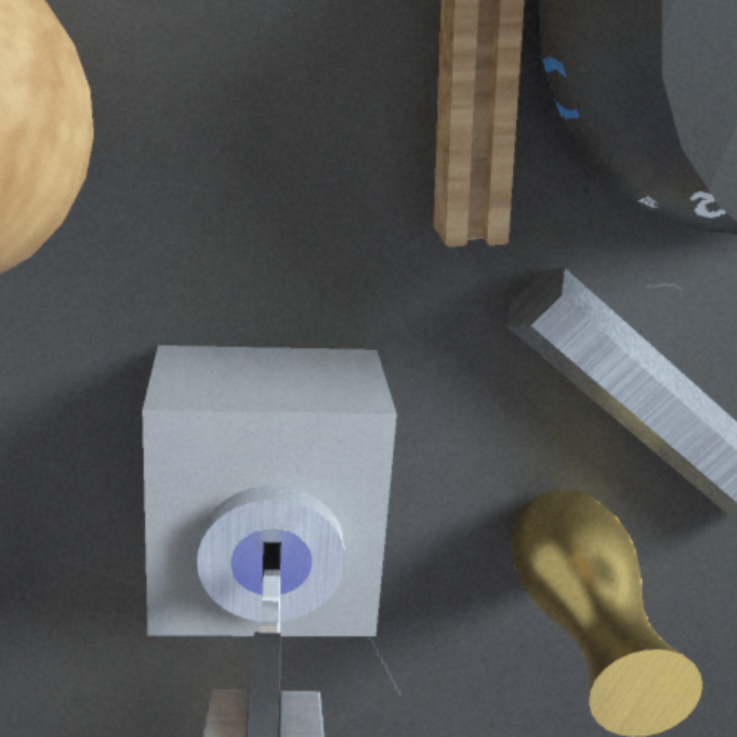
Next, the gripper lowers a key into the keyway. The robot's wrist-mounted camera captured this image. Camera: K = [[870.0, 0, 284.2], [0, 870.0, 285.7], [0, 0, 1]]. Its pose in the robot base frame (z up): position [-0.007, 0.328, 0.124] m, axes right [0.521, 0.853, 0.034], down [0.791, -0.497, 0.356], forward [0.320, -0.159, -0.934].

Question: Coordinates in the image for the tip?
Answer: (272, 576)
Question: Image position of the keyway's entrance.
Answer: (271, 562)
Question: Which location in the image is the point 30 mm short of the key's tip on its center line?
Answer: (266, 714)
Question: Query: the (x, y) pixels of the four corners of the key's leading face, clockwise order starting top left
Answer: (264, 570), (280, 570), (280, 582), (264, 582)
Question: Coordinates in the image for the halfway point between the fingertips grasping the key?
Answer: (265, 731)
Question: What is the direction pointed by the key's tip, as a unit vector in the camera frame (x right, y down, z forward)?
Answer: [0.02, -0.34, 0.94]
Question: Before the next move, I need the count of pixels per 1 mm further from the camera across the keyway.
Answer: 4.6
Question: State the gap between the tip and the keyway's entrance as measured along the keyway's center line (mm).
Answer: 4 mm
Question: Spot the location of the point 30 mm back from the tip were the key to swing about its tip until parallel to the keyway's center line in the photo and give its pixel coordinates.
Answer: (276, 717)
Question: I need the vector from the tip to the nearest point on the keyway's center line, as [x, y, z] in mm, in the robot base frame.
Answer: [0.0, -0.1, 0.0]
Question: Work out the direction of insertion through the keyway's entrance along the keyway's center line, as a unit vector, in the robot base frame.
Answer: [0.00, 0.00, -1.00]
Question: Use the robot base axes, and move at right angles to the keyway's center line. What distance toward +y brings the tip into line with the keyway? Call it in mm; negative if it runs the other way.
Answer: 0
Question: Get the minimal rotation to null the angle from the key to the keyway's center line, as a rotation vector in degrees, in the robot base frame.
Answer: [-2, 2, 0]
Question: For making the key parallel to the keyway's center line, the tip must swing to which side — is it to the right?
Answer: No
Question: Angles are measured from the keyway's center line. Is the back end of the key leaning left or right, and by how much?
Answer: Left, 3°
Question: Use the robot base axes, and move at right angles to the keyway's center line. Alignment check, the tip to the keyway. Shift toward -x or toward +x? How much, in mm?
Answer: 0 mm
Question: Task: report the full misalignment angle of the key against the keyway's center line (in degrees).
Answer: 3°
